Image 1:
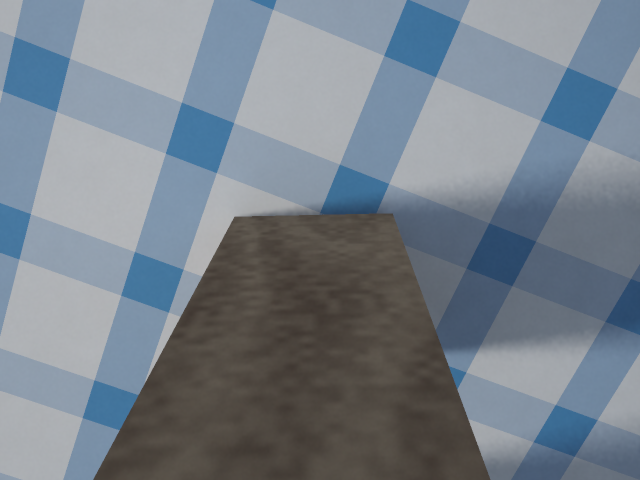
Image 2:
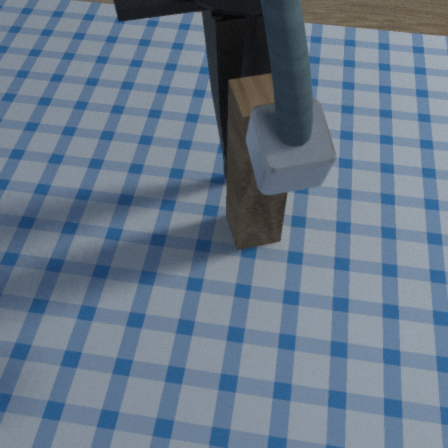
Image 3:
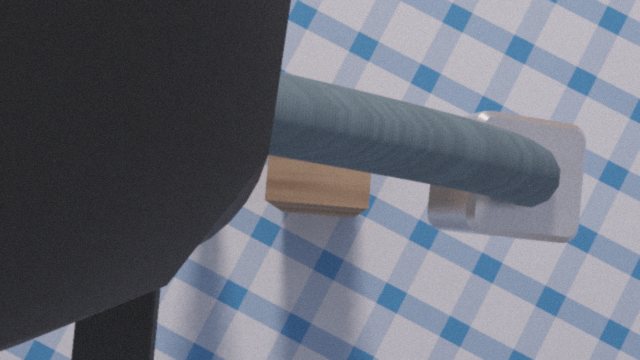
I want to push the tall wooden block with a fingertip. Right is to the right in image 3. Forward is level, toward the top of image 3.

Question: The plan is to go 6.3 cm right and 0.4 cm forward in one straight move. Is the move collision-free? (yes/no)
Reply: no
